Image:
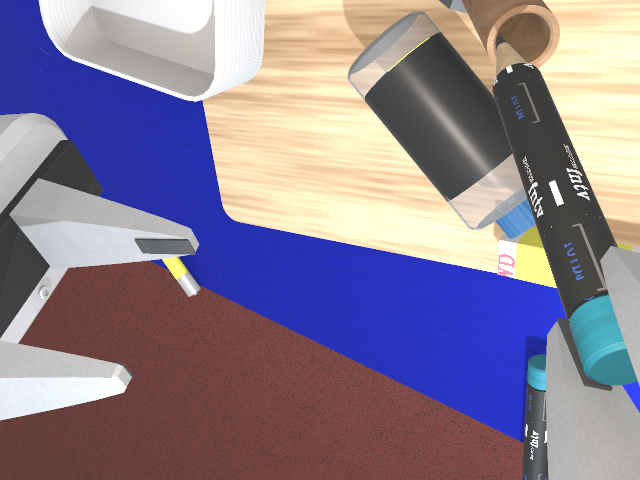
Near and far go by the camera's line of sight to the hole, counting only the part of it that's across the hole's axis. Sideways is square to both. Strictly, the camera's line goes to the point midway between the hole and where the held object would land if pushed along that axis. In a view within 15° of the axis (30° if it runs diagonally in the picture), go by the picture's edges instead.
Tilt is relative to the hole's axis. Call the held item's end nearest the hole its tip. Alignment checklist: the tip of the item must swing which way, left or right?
left

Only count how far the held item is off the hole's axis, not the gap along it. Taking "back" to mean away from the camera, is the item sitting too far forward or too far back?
too far forward

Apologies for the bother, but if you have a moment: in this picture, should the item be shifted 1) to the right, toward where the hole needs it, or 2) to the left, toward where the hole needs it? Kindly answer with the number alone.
1

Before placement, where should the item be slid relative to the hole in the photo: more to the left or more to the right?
It should be slid more to the right.

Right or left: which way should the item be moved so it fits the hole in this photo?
right

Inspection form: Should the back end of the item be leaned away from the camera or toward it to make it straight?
The back end should be leaned 5° toward the camera.
